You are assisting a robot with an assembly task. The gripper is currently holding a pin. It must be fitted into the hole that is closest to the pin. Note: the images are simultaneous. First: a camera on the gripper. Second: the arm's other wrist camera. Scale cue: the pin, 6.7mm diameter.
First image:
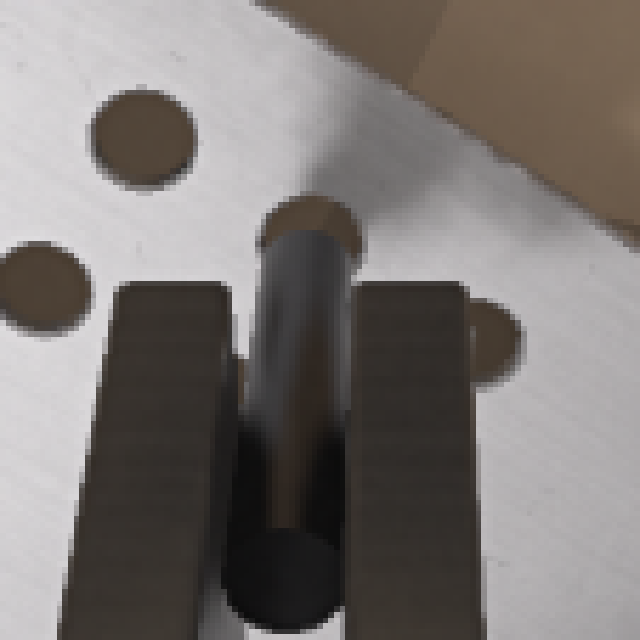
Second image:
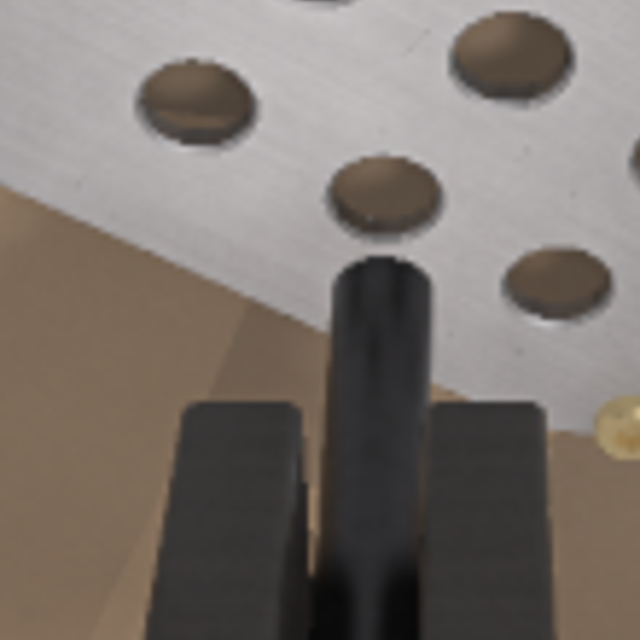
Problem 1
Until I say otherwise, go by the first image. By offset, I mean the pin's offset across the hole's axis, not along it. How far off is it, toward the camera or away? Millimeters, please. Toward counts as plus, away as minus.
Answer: +1.2 mm
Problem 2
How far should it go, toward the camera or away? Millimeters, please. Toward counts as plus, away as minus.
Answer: -1.2 mm
